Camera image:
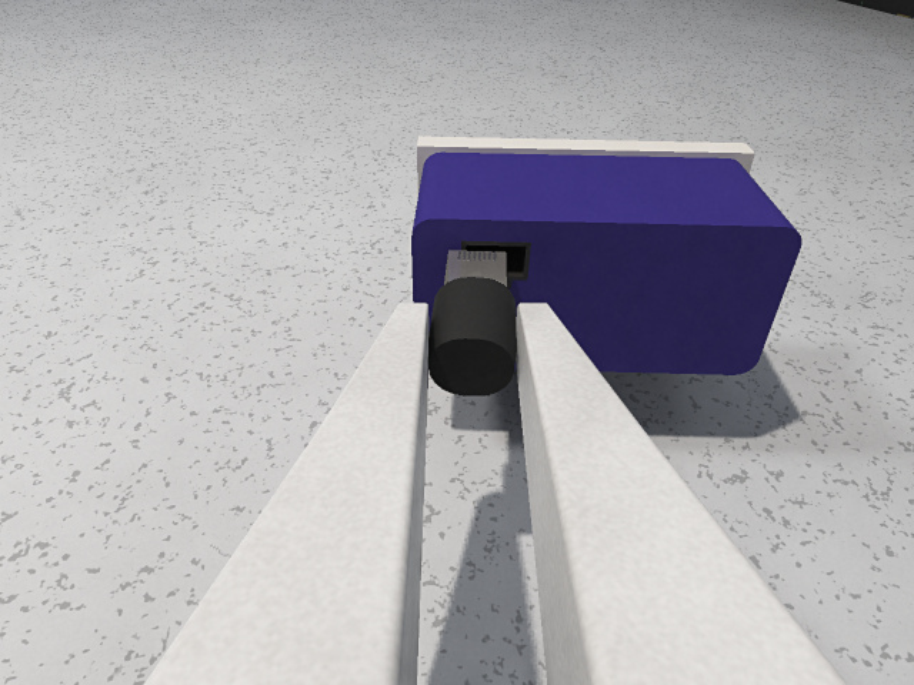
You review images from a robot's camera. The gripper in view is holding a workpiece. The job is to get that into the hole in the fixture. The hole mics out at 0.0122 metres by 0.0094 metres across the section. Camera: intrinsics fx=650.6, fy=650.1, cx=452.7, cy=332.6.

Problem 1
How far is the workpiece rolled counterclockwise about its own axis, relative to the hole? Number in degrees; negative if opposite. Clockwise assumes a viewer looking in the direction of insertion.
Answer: 1

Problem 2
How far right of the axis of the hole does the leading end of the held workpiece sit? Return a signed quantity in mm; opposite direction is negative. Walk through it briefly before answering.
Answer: Tip at (477, 264), hole at (495, 261)
Gap along the axis ≈ 1.5 mm
Pushed straight in, it lands at (477, 260)
Its miss has a component of 18.2 px left
Scale that way ≈ 4.86 px/mm
Offset = 18.2 / 4.86 = 3.7 mm
Final answer: -3.7

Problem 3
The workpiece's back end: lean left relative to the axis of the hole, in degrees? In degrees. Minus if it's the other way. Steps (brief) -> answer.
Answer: Tip at (477, 264)
30 mm back along its center line: (471, 355)
If it were straight, that would be at (477, 356)
The difference has a component of 5.3 px left
At about 5.98 px/mm, that's 5.3 / 5.98 = 0.9 mm
Its back end leans asin(0.9 / 30) = 2° that way, so its tip points right
Final answer: 2
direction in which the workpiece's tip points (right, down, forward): [0.06, -0.59, 0.80]
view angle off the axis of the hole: 30°
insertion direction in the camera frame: [0.03, -0.59, 0.80]
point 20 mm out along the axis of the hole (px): (497, 316)
